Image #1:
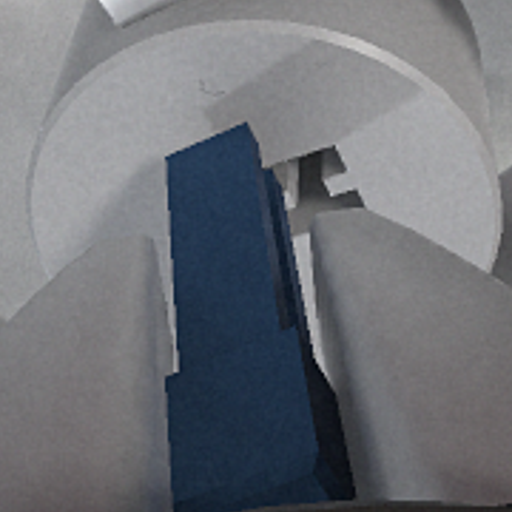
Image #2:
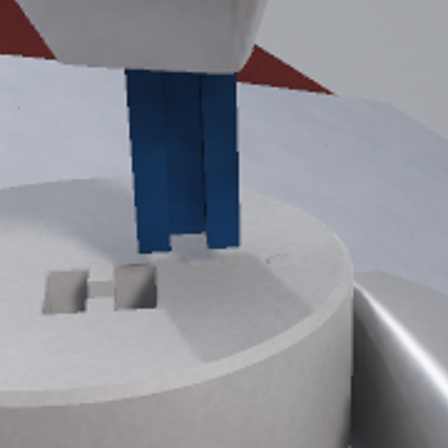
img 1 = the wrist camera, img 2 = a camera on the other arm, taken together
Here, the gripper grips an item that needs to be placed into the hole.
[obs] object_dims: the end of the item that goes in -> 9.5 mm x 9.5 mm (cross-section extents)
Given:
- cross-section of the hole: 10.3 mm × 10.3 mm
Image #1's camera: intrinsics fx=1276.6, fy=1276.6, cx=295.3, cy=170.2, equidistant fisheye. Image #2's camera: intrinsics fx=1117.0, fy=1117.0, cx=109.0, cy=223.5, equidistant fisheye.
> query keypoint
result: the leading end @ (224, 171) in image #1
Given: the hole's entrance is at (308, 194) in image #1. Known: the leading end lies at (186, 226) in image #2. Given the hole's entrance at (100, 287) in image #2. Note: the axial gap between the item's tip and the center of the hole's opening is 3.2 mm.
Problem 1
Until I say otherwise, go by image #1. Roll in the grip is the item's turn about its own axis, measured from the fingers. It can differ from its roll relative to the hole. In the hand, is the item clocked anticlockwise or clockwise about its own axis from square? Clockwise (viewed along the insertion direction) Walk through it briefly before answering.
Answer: Across its leading end, its midline runs from (184, 188) to (264, 154)
Square in the fingers, that would run from (180, 176) to (268, 165)
So it's rolled about 19° anticlockwise
Final answer: Anticlockwise
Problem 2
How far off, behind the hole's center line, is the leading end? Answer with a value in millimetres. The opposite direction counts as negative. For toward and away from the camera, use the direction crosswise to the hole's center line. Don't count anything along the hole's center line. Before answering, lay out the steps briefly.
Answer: Image #1: leading end at (224, 171), hole at (308, 194)
Image #2: leading end at (186, 226), hole at (100, 287)
Let g be the gap along the axis, d the offset away from image #1's camera, and s the offset to the right in image #1
s ≈ -9.5 mm
In image #1 it looks -2.0 mm out along the axis: 0.62 g + 0.78 d + 0.04 s = -2.0
In image #2 it looks 5.2 mm out along the axis: 0.92 g + 0.2 d - 0.33 s = 5.2
Solving: g = 3.3 mm, d = -4.7 mm
Final answer: -4.7
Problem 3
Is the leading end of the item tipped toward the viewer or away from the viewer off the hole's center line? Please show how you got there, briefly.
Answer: Leading end at (224, 171)
30 mm back along its center line: (248, 357)
If it were straight, that would be at (196, 373)
The difference has a component of 18.0 px toward the viewer
At about 7.72 px/mm, that's 18.0 / 7.72 = 2.3 mm
Its tail end leans asin(2.3 / 30) = 4° that way, so its leading end points away from the viewer
Final answer: Away
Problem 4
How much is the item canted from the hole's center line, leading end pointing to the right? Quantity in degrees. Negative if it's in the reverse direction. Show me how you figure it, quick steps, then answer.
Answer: Leading end at (224, 171)
30 mm back along its center line: (248, 357)
If it were straight, that would be at (196, 373)
The difference has a component of 50.4 px to the right
At about 11.22 px/mm, that's 50.4 / 11.22 = 4.5 mm
Its tail end leans asin(4.5 / 30) = 9° that way, so its leading end points to the left
Final answer: -9
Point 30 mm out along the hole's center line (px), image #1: (298, 392)
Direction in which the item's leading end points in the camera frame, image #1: [-0.11, -0.55, 0.83]
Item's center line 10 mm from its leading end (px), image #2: (181, 132)
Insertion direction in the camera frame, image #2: [0.07, 0.94, 0.34]
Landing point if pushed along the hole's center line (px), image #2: (188, 257)
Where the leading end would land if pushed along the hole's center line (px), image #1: (227, 153)
